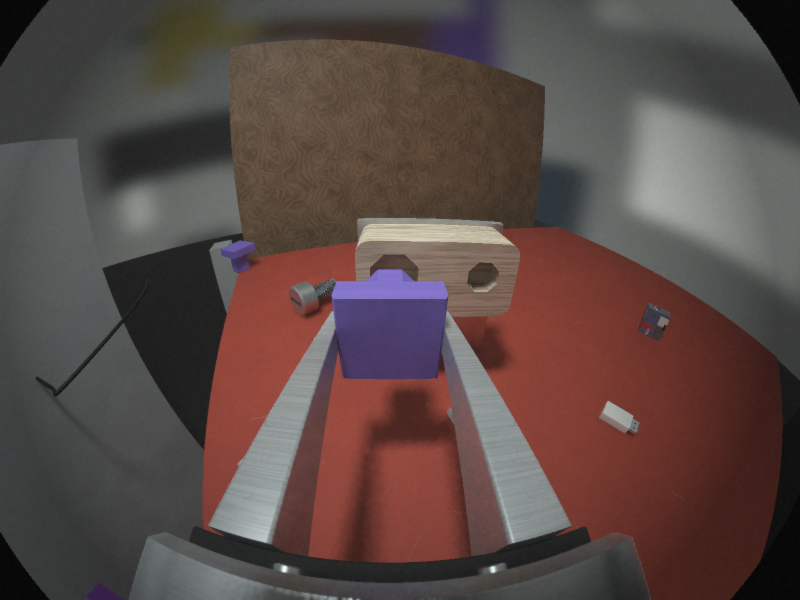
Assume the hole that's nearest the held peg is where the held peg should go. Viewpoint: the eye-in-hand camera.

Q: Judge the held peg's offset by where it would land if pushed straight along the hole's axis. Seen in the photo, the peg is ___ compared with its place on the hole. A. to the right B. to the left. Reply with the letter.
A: B

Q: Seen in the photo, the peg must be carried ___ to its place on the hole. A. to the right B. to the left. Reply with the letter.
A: A

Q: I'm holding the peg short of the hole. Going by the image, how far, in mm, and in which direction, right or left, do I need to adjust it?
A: 2.7 mm, right
